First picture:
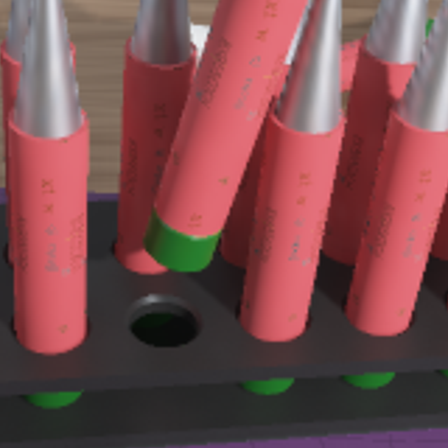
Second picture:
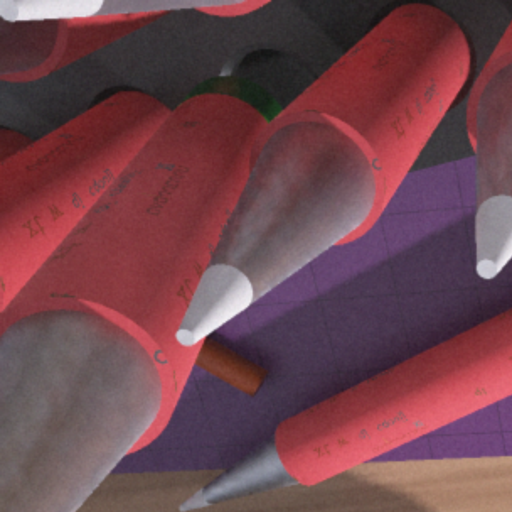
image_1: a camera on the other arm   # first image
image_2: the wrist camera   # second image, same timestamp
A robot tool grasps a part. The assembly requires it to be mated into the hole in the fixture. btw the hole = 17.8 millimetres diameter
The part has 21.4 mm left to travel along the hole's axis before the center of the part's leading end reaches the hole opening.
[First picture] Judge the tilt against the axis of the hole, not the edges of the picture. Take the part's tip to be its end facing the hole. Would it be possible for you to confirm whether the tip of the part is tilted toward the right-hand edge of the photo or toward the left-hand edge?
It is tilted toward the left-hand edge.
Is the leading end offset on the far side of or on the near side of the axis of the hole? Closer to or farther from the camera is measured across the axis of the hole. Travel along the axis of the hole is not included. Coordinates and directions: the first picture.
Far side
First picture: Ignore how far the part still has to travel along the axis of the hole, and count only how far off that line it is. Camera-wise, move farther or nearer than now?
Nearer
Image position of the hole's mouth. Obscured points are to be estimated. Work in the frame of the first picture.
(163, 320)
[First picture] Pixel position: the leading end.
(176, 251)
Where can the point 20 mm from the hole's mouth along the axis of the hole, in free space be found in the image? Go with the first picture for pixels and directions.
(168, 259)
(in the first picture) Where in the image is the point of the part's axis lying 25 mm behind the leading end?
(204, 168)
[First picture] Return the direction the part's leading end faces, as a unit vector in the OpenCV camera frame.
[-0.29, 0.65, 0.70]
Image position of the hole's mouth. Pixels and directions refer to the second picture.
(272, 101)
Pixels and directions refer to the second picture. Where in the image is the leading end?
(235, 128)
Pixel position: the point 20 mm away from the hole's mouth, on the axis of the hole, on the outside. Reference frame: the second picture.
(232, 135)
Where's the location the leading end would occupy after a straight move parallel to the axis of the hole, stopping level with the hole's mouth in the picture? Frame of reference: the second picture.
(279, 91)
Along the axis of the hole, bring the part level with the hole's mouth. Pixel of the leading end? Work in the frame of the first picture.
(170, 317)
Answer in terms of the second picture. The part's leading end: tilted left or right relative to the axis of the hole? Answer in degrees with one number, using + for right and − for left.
-11.2
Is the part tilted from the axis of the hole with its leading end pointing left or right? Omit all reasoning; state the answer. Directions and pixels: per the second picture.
Left
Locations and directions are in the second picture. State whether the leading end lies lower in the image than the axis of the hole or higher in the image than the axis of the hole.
Higher
